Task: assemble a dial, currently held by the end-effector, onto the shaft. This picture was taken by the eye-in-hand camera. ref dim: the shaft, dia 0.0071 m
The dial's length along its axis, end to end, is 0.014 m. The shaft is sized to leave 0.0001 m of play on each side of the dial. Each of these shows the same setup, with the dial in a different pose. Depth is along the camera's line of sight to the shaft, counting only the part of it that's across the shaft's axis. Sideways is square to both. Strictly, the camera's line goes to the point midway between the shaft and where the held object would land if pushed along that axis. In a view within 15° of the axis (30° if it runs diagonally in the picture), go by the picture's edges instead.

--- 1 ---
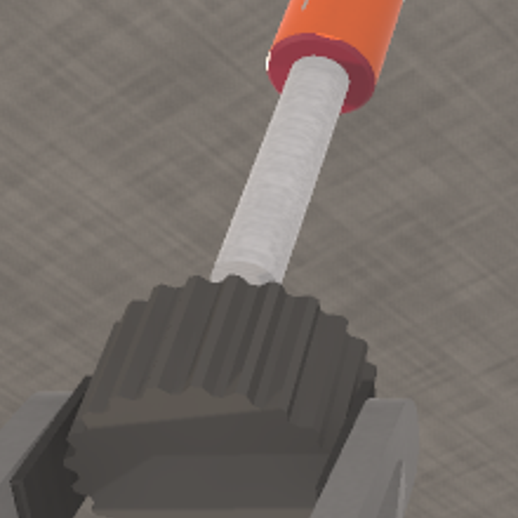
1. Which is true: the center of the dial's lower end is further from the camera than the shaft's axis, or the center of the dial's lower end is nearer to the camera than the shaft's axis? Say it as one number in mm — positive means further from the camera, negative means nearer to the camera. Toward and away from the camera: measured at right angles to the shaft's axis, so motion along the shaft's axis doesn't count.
-2
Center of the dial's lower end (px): (245, 366)
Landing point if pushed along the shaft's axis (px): (276, 277)
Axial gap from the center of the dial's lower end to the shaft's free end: 12 mm

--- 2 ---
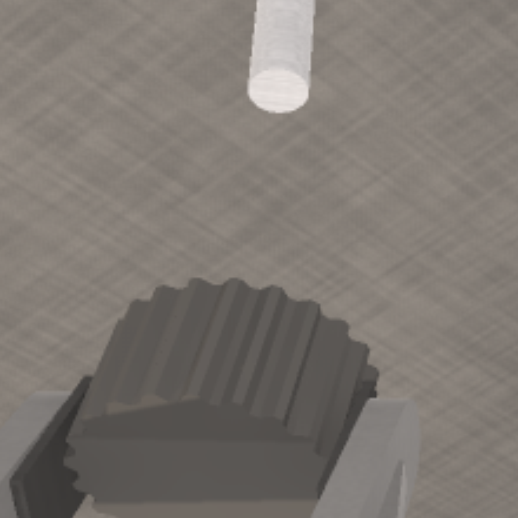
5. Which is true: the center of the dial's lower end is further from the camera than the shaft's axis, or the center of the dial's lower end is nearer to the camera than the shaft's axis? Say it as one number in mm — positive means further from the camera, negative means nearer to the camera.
-3
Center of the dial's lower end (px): (247, 365)
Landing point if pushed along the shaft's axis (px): (273, 74)
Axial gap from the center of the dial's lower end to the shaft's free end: 45 mm

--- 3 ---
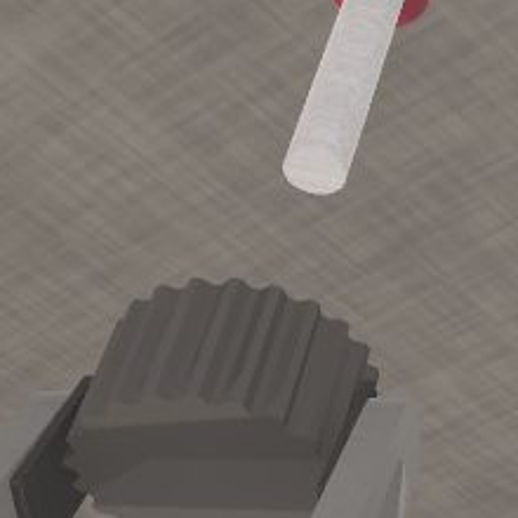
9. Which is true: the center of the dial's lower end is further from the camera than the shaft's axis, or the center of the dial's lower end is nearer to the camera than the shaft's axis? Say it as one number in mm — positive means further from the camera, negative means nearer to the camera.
0
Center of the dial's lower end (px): (247, 365)
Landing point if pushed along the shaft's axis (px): (314, 172)
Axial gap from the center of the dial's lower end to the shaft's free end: 28 mm

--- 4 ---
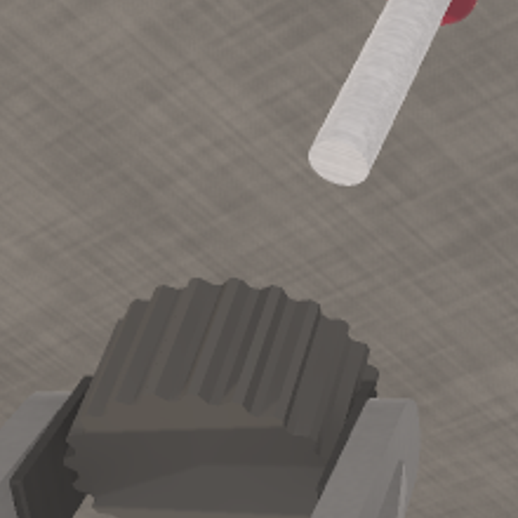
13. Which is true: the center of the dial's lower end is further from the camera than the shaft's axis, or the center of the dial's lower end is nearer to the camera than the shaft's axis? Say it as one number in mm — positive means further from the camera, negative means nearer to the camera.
-1
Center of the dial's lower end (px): (247, 365)
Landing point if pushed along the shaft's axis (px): (349, 159)
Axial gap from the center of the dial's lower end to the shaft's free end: 30 mm

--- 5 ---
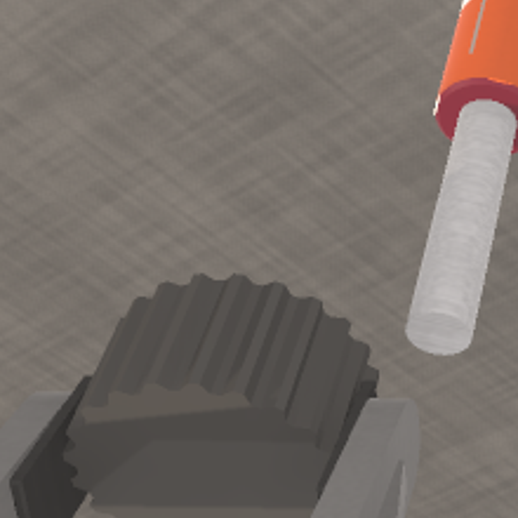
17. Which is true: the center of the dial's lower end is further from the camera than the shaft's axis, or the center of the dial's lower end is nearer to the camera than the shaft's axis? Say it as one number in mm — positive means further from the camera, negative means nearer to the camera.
0
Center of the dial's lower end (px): (248, 366)
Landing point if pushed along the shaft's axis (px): (273, 293)
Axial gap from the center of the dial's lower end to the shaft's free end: 10 mm

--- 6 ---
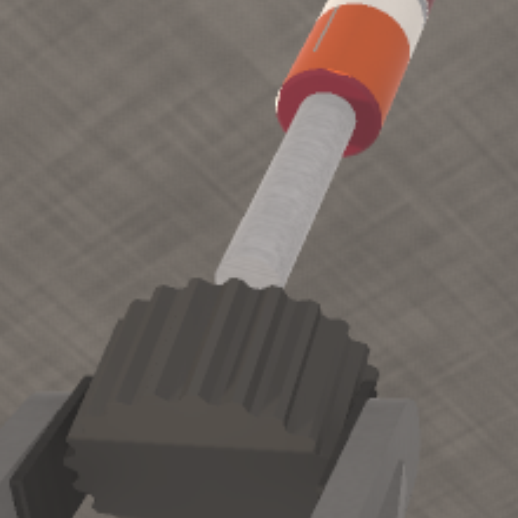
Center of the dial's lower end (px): (247, 365)
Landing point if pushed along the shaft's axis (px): (283, 284)
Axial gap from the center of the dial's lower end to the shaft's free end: 13 mm
